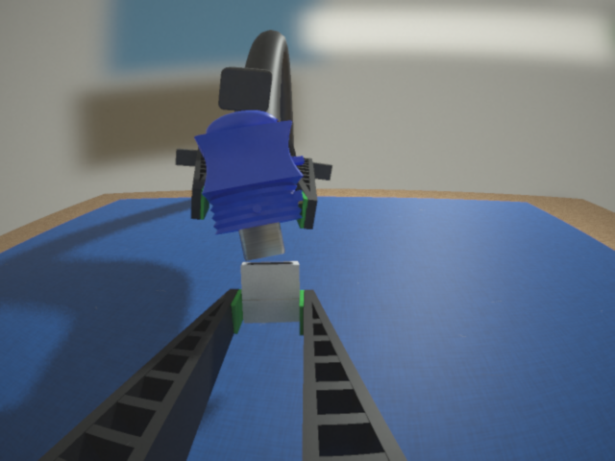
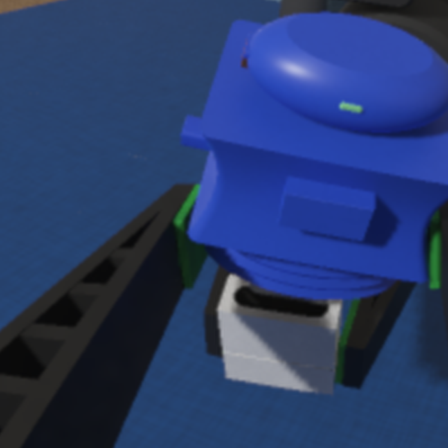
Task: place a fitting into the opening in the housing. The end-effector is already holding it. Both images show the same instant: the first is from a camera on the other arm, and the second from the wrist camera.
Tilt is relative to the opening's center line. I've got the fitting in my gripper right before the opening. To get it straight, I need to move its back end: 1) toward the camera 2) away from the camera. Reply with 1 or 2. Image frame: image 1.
1
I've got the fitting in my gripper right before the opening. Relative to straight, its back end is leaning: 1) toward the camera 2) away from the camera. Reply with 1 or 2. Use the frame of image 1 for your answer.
2
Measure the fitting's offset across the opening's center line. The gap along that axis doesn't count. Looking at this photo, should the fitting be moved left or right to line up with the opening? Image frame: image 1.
It should be moved right.
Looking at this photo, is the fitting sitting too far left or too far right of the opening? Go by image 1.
It's sitting too far left.
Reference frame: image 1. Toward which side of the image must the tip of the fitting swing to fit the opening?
Left
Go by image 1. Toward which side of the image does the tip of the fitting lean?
Right
